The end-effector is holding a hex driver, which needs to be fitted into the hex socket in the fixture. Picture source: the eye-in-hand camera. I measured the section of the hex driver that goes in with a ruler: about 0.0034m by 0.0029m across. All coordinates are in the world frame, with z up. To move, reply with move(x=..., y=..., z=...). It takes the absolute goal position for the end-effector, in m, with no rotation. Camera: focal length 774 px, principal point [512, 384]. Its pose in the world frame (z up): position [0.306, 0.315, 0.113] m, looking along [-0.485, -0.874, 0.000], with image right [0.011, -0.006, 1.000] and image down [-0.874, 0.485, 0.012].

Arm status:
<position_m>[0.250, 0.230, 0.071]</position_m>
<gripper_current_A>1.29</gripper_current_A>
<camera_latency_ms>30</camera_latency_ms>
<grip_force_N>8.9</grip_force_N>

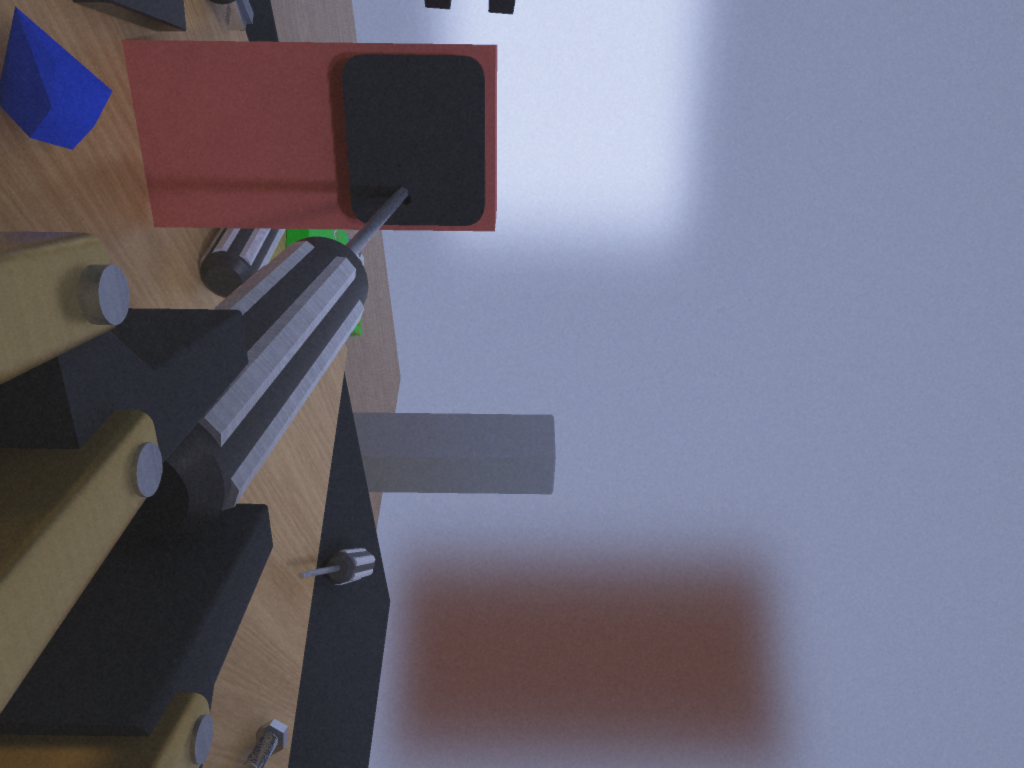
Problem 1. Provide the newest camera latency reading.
30 ms
